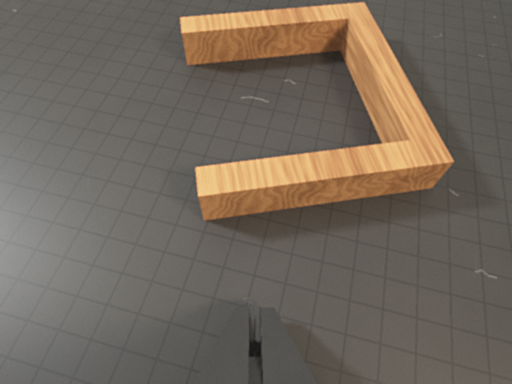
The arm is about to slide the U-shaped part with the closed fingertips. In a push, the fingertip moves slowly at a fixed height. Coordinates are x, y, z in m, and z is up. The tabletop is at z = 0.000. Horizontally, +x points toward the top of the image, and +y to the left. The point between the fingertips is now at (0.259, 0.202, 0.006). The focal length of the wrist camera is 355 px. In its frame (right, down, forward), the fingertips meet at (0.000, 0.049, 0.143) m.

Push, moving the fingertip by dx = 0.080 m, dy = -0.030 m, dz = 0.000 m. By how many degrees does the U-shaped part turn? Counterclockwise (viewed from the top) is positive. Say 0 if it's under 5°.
0

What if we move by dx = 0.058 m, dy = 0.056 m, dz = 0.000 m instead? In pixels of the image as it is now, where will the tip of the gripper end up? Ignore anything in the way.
(139, 189)

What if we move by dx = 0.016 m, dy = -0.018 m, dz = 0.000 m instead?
(296, 274)

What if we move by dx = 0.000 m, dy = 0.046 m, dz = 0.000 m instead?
(140, 313)

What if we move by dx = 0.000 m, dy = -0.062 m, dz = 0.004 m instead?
(411, 312)

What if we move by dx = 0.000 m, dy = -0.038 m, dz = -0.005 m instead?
(346, 316)
